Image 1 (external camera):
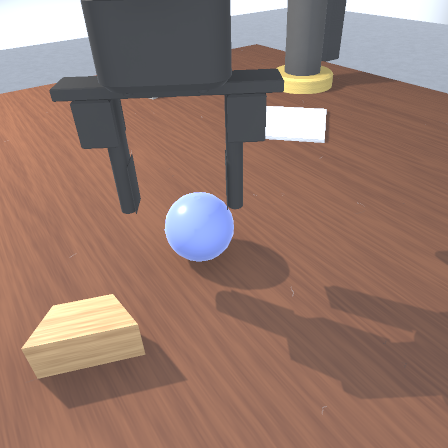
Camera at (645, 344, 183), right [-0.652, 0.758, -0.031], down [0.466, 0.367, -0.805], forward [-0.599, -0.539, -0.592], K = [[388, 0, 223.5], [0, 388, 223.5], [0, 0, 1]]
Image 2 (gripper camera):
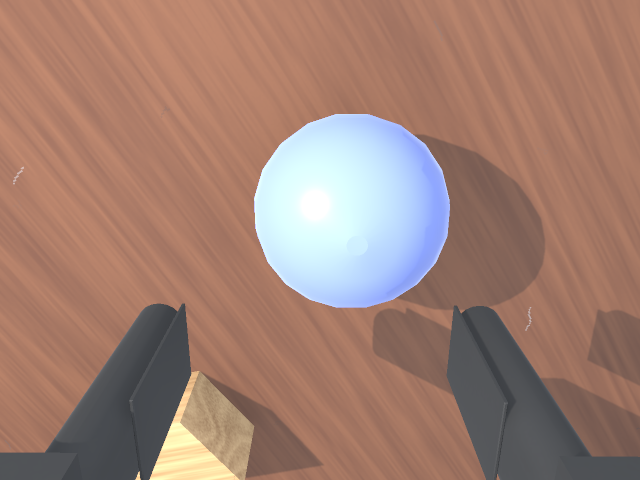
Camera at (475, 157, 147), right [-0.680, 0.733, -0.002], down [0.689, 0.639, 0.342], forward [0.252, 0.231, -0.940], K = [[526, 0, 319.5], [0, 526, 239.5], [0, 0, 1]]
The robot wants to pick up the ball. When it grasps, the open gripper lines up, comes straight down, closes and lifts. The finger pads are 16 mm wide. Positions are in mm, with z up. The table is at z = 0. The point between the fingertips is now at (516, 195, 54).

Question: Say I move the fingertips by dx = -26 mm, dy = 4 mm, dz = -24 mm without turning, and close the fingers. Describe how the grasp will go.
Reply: A finger hits the ball on the way in.

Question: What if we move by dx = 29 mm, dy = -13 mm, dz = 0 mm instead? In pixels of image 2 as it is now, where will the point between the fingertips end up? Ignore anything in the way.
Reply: (181, 394)

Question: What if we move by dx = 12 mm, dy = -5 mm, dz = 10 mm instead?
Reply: (255, 391)
